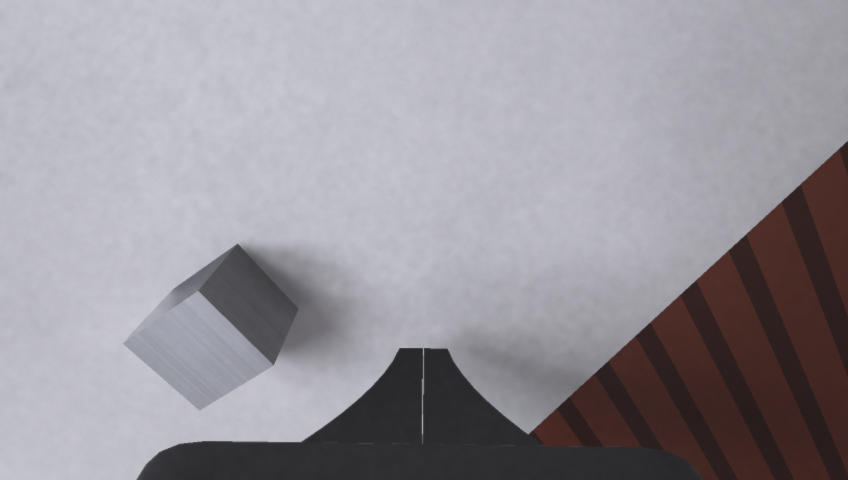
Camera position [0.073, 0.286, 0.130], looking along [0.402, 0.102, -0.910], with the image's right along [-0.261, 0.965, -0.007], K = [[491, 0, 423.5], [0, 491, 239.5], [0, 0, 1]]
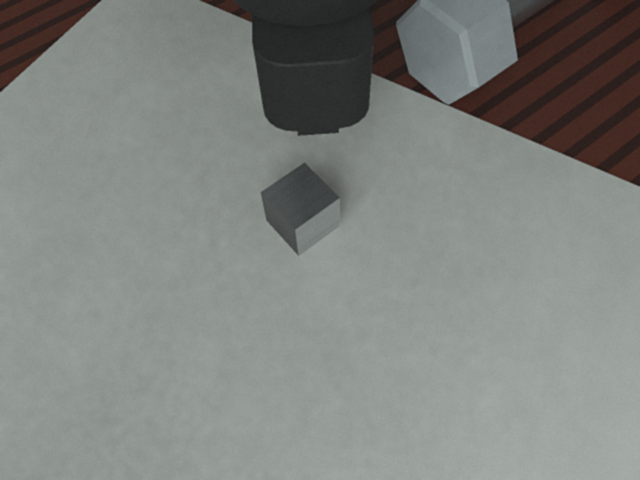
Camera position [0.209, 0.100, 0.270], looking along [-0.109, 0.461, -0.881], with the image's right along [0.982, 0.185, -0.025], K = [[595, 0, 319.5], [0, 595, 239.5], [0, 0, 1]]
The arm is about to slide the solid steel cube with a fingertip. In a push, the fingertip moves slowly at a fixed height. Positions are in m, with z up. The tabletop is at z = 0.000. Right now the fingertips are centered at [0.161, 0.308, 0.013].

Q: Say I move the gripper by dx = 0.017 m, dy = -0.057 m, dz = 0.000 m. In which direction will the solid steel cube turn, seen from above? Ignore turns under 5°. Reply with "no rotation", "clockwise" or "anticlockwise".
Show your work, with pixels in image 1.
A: The push goes from [423, 355] to [222, 359].
In image 1, it goes mostly left.
The center of mass is at [219, 324].
The push's line passes below the center of mass.
Pushing left, below the center of mass, turns it clockwise.
Answer: clockwise

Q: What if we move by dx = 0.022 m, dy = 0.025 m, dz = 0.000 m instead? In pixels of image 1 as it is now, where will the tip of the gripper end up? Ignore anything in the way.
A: [480, 427]

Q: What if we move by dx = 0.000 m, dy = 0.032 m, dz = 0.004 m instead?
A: [527, 387]
